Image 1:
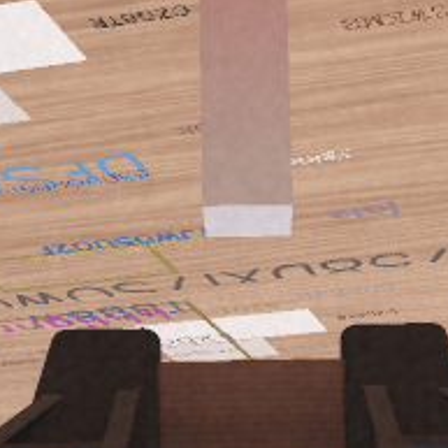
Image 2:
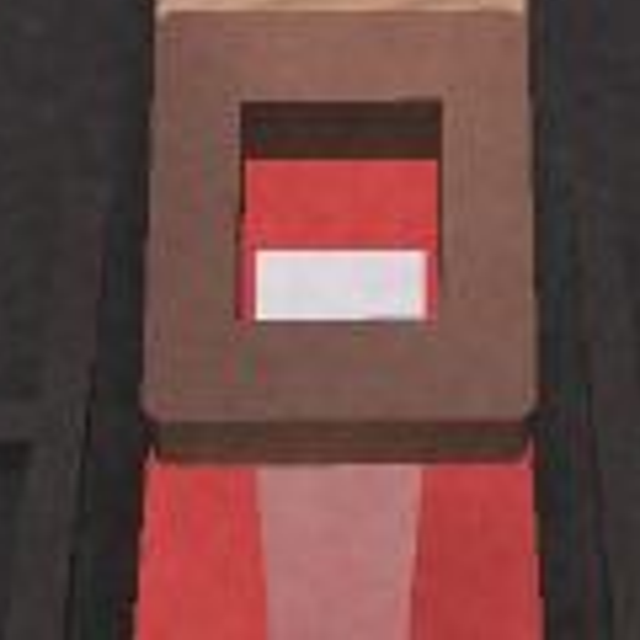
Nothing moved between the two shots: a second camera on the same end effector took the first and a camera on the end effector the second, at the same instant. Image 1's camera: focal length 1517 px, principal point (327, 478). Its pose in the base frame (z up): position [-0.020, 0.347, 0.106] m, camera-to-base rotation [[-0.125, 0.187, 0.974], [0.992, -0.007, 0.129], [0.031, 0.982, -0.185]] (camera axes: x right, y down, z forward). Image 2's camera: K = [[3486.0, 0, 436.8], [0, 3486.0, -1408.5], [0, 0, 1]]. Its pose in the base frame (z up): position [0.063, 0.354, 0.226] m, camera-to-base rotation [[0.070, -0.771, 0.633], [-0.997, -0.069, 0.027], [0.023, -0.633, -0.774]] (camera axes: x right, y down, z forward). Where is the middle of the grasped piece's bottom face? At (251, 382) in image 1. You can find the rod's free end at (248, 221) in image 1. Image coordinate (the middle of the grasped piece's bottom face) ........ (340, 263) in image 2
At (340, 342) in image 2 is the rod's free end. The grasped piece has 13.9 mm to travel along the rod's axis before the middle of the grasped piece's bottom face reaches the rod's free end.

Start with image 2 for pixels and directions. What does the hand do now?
It's lined up and straight, so push it straight on.

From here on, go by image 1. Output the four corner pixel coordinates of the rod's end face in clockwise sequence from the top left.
(202, 206), (292, 204), (290, 235), (205, 237)

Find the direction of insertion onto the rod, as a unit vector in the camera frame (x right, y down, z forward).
[-0.03, -0.98, 0.18]

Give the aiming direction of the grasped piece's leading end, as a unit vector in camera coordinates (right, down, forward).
[-0.03, -0.98, 0.18]

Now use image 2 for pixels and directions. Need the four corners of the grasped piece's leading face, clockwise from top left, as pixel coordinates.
(164, 73), (518, 71), (528, 465), (150, 468)

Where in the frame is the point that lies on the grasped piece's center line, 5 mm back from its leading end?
(340, 229)

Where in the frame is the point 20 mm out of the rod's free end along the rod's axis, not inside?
(340, 216)

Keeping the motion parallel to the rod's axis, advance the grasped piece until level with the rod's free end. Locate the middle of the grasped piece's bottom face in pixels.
(340, 347)

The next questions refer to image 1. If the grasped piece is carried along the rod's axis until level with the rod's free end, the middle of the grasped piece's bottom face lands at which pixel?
(247, 220)
